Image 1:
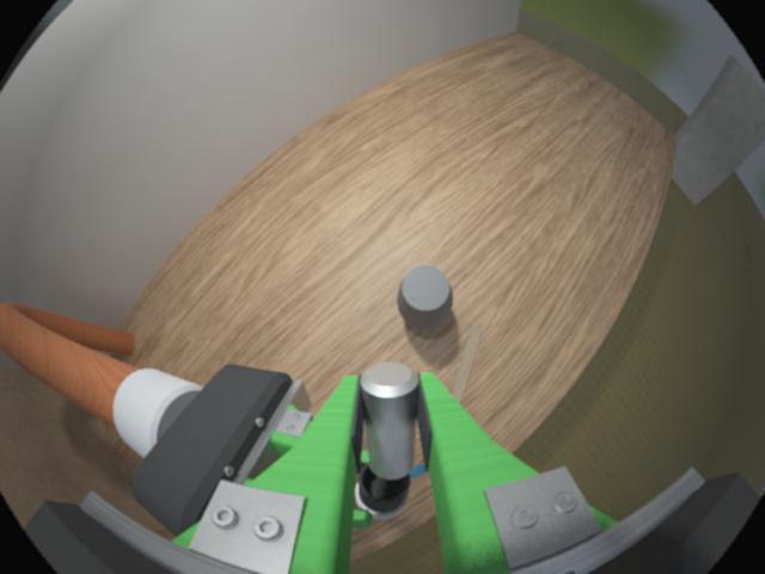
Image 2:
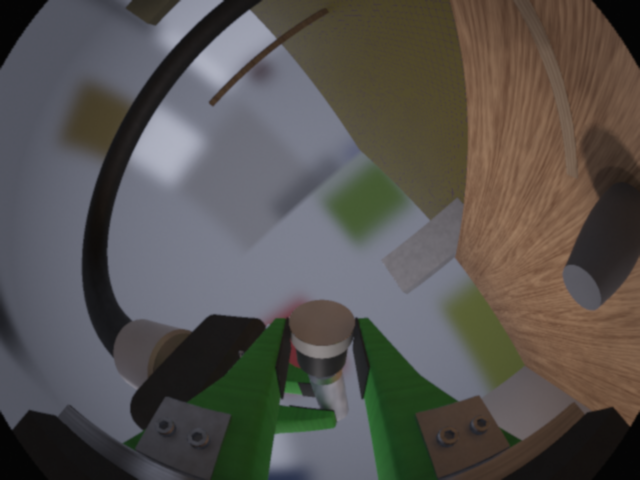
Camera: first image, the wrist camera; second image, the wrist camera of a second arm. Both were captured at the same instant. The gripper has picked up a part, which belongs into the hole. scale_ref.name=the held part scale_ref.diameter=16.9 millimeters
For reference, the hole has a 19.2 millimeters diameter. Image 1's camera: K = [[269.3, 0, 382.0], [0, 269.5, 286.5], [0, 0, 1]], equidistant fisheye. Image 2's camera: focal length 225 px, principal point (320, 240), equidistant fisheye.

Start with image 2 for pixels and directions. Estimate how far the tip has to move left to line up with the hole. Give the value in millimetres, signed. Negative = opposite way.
1.5
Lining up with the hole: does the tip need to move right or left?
left
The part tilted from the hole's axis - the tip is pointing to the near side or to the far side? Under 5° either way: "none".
far side
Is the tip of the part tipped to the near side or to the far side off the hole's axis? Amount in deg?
7° to the far side
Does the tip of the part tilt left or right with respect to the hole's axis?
left
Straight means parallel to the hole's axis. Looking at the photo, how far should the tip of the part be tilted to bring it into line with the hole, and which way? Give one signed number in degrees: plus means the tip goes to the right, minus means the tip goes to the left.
9°
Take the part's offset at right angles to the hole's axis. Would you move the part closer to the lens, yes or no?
Yes
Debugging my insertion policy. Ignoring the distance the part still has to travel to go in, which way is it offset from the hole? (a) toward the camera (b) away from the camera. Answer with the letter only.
b
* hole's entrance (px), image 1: (384, 479)
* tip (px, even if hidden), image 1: (391, 464)
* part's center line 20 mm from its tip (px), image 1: (390, 430)
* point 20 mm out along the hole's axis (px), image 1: (388, 459)
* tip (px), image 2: (324, 369)
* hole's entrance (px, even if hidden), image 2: (321, 357)
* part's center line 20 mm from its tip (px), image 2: (330, 391)
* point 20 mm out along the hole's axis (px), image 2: (321, 379)
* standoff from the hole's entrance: 12.6 mm
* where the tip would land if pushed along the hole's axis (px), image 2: (325, 354)
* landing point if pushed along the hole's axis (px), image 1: (389, 477)
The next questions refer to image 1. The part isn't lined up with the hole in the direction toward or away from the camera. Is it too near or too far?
Too far
